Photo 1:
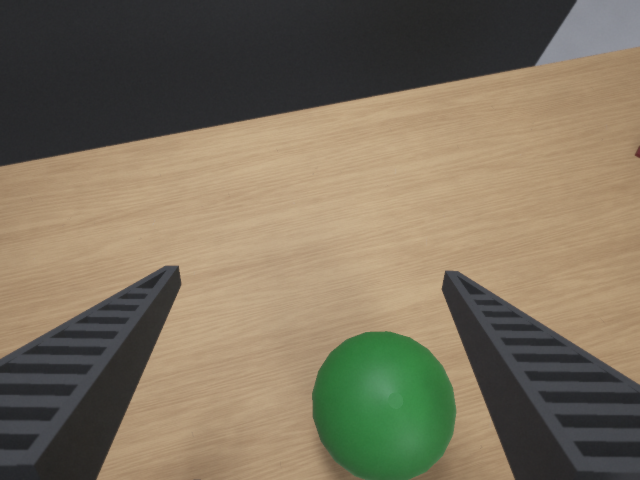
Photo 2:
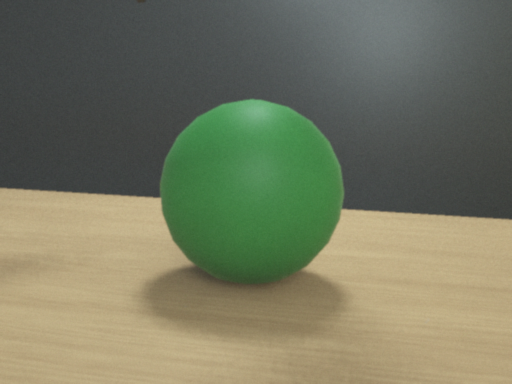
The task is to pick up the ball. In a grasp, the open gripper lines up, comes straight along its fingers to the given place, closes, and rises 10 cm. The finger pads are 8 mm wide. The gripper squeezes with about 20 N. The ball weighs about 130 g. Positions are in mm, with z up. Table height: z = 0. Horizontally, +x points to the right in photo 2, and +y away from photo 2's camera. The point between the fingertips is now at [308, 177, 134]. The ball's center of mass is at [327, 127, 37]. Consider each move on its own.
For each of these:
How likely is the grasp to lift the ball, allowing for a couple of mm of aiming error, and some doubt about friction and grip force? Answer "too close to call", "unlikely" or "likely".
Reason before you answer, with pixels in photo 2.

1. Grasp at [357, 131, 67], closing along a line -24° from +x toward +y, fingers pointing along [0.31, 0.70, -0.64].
Open fingertips: [228, 119] and [444, 123]
Their height above the table: 67 mm
Way in: a finger hits the ball at [225, 126].
Answer: unlikely

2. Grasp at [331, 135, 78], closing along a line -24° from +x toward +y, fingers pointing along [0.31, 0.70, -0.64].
Open fingertips: [173, 94] and [374, 91]
Their height above the table: 78 mm
Way in: clear.
Between the pads: nothing. They close 2 mm to the side of it.
Answer: unlikely

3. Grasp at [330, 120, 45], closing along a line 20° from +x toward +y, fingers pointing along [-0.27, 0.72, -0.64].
Open fingertips: [140, 172] and [357, 175]
Their height above the table: 45 mm
Way in: clear.
The fingers overlap it by 26 mm from their tips.
Width at the pads: 70 mm
Once gripped, the pads press on it about 15° from head-on.
Weight: about 130 g
Center of mass: [251, 192]
The pads can hold that.
Answer: likely

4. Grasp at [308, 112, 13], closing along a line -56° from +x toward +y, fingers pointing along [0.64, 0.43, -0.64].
Open fingertips: [155, 233] and [265, 291]
Their height above the table: 13 mm
Way in: clear.
The fingers overlap it by 18 mm from their tips.
They only catch its edge, so the first finger pushes it aside.
Answer: unlikely

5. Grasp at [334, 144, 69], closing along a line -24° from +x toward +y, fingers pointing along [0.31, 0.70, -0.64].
Open fingertips: [183, 116] and [374, 118]
Their height above the table: 69 mm
Way in: clear.
The fingers overlap it by 11 mm from their tips.
They meet a corner or a slope.
That's too steep for friction to hold.
Answer: unlikely
